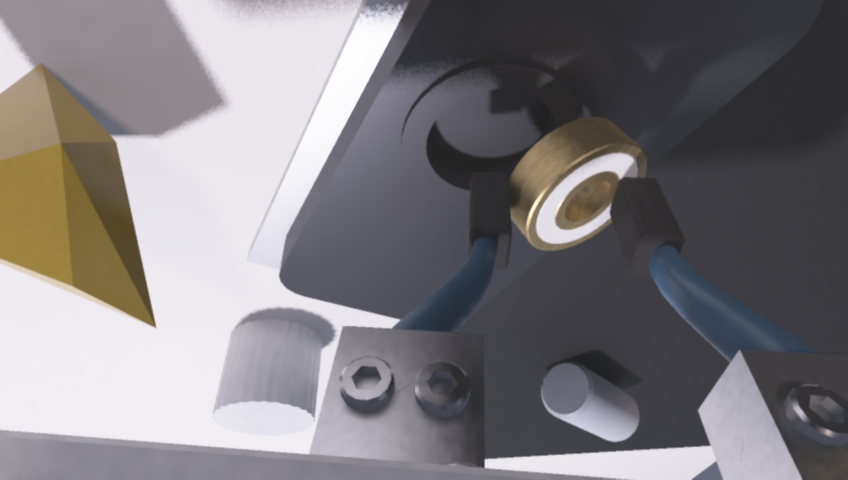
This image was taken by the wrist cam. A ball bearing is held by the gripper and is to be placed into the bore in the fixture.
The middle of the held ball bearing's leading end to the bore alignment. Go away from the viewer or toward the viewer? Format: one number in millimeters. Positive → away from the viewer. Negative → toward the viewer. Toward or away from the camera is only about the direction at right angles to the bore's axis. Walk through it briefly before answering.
Leading end at (562, 175), bore at (490, 145)
Gap along the axis ≈ 8.8 mm
Pushed straight in, it lands at (552, 144)
Its miss has a component of 16.5 px away from the viewer
Scale that way ≈ 3.78 px/mm
Offset = 16.5 / 3.78 = 4.4 mm
=> -4.4

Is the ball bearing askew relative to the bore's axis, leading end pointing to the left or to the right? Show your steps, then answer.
Leading end at (562, 175)
10 mm back along its center line: (595, 209)
If it were straight, that would be at (575, 214)
The difference has a component of 21.3 px to the right
At about 6.0 px/mm, that's 21.3 / 6.0 = 3.6 mm
Its back end leans asin(3.6 / 10) = 21° that way, so its leading end points to the left
=> left
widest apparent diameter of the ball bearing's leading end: 138 px
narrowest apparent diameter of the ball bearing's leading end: 74 px
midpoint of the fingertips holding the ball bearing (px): (559, 193)
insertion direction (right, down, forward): [-0.04, -0.78, 0.63]
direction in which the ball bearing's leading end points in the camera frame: [-0.40, -0.69, 0.60]
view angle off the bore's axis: 41°
